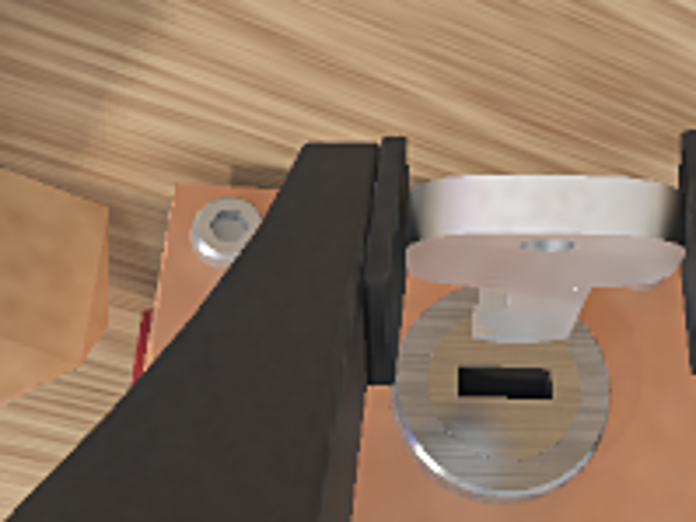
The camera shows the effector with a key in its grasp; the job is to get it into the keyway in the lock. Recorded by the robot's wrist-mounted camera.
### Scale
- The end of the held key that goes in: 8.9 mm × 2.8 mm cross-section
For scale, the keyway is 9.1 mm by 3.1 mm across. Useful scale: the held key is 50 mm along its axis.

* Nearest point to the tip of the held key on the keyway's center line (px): (528, 333)
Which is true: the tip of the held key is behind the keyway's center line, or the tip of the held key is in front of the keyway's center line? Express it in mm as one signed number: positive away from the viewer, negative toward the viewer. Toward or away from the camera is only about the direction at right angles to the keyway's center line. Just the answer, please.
0
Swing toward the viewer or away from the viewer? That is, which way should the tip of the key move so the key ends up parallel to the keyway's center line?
Toward
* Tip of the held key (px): (517, 327)
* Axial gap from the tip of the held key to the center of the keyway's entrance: 10 mm
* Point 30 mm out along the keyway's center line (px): (582, 222)
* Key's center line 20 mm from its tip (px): (529, 287)
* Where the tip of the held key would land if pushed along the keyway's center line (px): (493, 376)
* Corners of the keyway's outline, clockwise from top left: (457, 365), (551, 369), (552, 400), (457, 396)
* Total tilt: 20.2°
